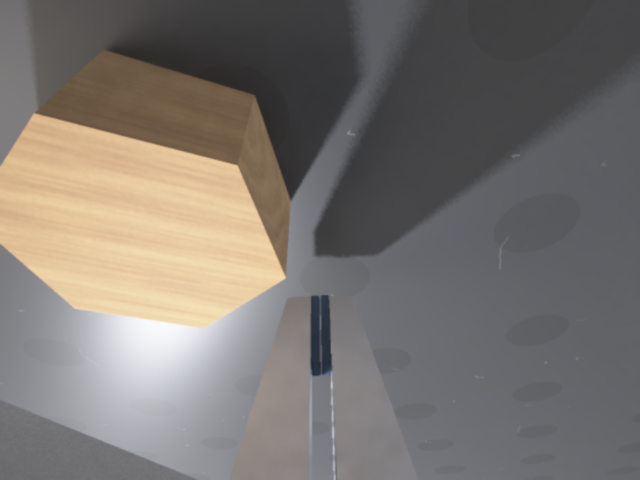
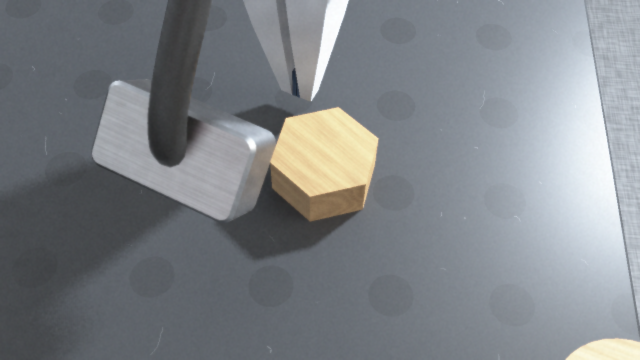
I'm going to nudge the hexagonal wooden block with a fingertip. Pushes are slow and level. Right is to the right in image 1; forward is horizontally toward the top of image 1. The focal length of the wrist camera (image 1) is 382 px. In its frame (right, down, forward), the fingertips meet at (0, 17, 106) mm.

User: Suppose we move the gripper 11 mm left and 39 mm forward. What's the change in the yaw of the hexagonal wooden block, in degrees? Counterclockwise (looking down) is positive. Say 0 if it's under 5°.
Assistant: 34

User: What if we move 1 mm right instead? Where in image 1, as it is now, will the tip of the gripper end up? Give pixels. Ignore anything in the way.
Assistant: (322, 302)

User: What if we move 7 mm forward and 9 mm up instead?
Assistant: (320, 315)
